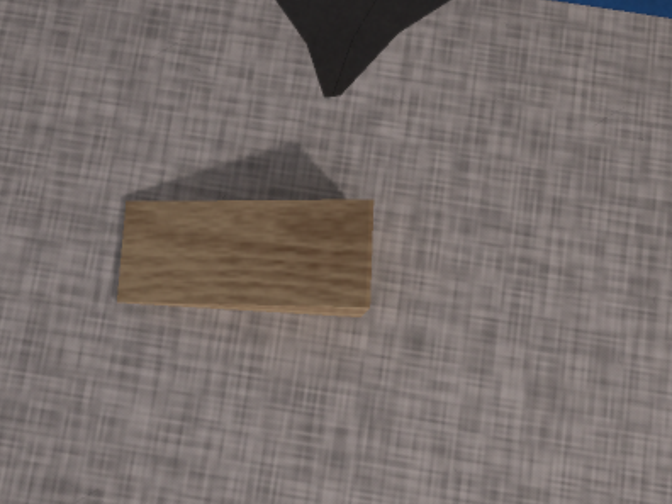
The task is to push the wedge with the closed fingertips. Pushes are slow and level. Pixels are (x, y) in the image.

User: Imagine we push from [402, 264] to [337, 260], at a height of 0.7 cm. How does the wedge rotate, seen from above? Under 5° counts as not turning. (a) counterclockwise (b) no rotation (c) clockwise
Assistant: b

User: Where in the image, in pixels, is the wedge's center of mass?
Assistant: [276, 257]
